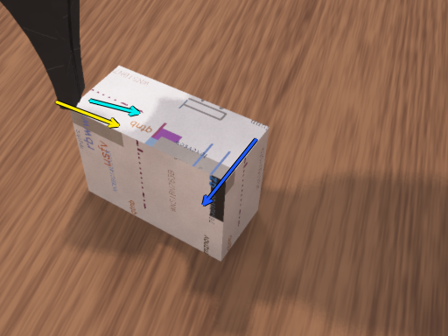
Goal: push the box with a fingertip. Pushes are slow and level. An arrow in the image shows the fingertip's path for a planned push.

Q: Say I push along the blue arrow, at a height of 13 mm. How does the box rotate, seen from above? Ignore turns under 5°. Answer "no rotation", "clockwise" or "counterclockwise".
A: clockwise
